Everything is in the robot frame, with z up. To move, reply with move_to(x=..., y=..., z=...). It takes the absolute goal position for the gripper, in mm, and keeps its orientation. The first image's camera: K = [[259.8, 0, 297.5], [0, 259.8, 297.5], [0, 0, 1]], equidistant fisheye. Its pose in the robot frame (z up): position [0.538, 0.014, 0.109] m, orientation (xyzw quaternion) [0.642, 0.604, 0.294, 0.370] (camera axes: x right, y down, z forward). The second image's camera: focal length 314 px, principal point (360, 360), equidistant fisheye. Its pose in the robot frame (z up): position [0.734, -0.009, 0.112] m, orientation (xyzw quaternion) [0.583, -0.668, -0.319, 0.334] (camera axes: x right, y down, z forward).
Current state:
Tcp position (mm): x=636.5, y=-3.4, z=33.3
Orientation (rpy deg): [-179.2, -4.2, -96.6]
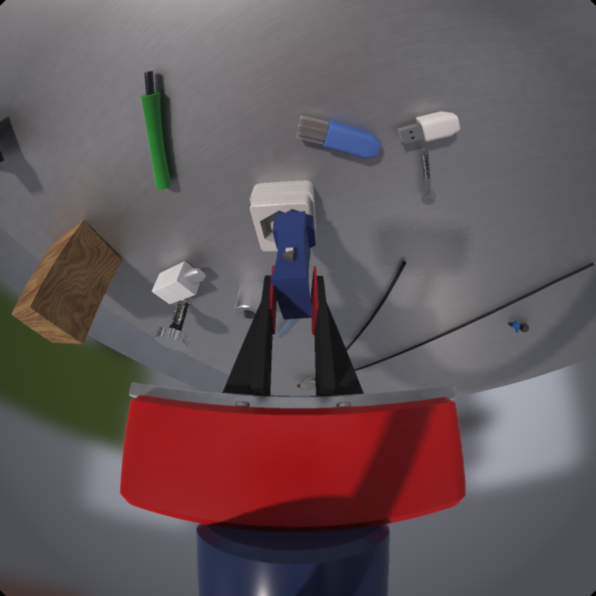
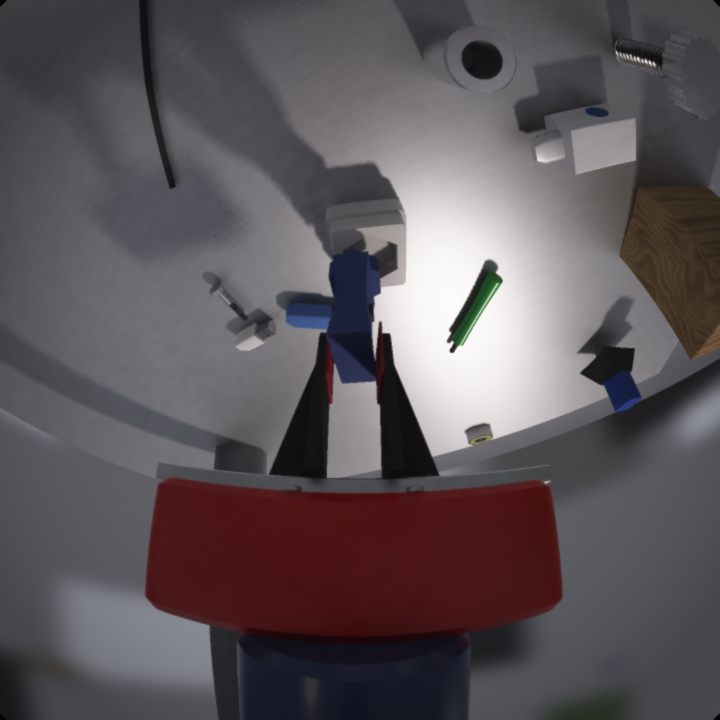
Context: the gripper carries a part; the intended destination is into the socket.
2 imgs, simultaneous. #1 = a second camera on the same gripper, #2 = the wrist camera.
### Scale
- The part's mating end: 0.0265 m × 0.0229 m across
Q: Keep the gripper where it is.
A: move_to(x=636.5, y=-3.4, z=33.3)
